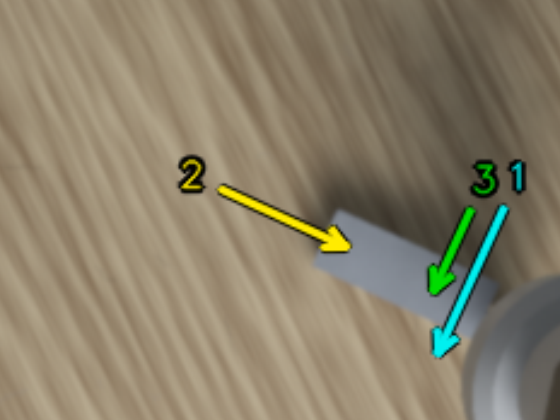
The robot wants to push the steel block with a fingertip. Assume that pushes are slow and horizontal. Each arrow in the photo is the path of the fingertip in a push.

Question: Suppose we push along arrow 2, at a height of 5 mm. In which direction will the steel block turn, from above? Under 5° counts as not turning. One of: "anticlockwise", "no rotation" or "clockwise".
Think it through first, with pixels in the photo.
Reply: The push goes from [221, 189] to [345, 246].
In the photo, it goes mostly right.
The center of mass is at [404, 275].
The push's line passes through the center of mass.
Pushing right, through the center of mass, slides it with almost no turn.
Answer: no rotation
